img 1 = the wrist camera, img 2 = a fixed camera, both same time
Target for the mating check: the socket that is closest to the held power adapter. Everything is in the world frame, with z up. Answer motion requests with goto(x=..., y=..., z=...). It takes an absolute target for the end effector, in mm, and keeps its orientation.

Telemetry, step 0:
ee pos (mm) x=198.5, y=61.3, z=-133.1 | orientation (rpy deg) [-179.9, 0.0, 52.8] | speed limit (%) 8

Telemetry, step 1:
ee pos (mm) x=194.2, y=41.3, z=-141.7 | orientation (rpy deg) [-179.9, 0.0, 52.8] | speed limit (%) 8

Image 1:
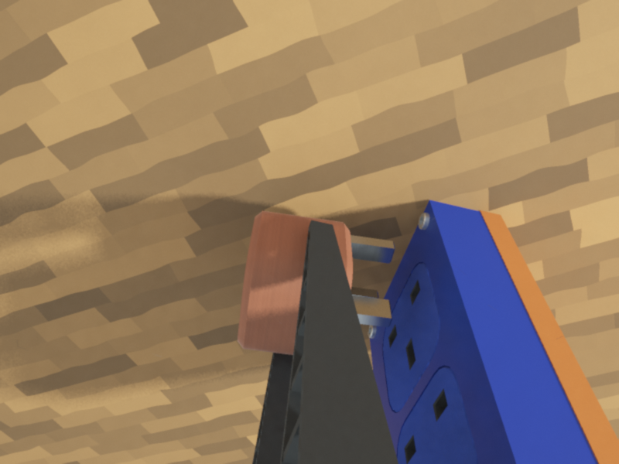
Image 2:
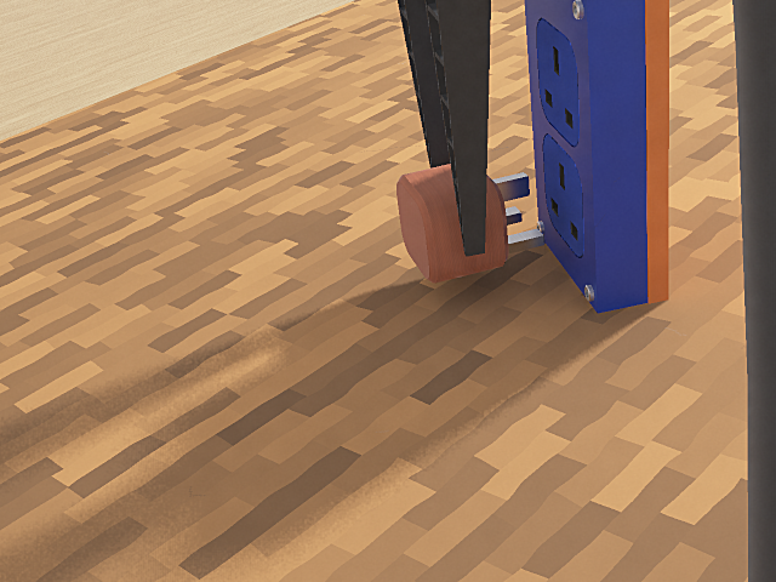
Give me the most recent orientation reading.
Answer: [-179.9, 0.0, 52.8]
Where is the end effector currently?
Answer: x=194.2, y=41.3, z=-141.7
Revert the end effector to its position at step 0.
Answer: goto(x=198.5, y=61.3, z=-133.1)
